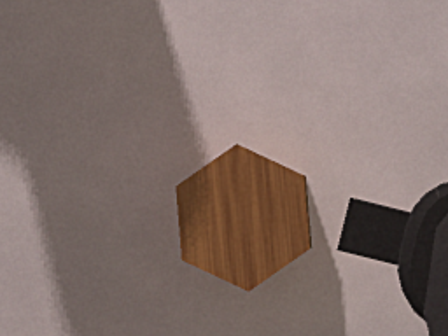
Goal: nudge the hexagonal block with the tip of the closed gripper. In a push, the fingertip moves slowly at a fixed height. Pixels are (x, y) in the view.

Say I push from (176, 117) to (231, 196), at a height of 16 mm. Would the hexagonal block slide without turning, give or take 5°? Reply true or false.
true
